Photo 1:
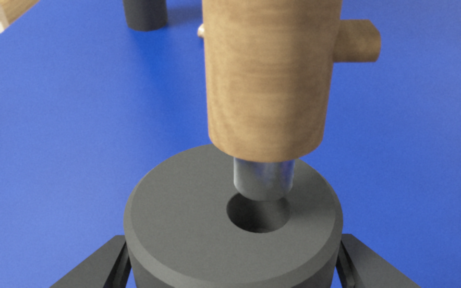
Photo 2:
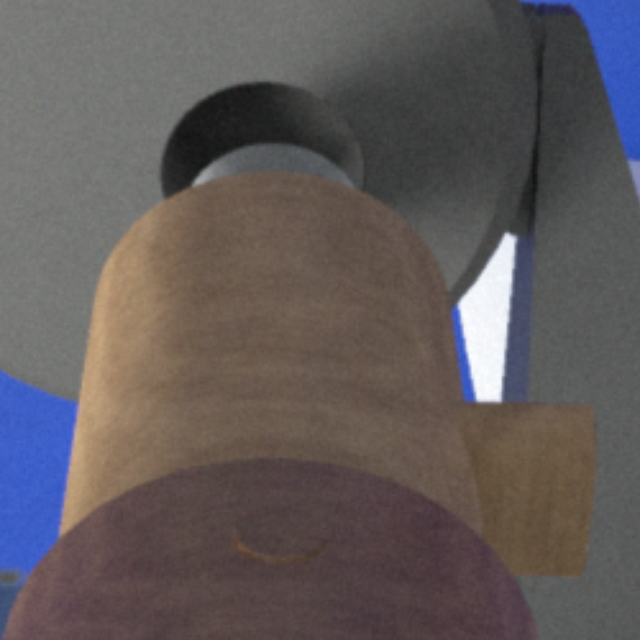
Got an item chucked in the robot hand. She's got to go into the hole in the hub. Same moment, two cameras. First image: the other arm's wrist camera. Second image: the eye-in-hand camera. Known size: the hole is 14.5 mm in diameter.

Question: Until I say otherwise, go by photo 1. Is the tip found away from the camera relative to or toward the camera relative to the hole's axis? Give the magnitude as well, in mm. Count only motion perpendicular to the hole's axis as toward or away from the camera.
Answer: 0 mm

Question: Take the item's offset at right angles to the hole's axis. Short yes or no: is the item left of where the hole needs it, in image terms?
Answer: No

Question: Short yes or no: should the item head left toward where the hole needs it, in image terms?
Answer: Yes
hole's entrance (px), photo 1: (258, 208)
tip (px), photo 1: (263, 182)
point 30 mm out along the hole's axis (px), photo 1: (263, 90)
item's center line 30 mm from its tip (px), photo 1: (269, 51)
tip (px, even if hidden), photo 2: (272, 223)
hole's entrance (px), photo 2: (263, 175)
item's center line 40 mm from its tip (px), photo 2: (271, 568)
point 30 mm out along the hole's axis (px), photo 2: (261, 393)
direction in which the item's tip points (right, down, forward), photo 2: [0.00, -0.45, 0.89]
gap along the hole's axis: 8 mm
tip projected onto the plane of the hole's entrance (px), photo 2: (272, 175)
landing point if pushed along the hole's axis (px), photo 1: (261, 208)

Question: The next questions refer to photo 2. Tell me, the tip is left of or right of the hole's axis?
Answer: right

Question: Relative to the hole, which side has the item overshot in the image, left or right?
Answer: Right
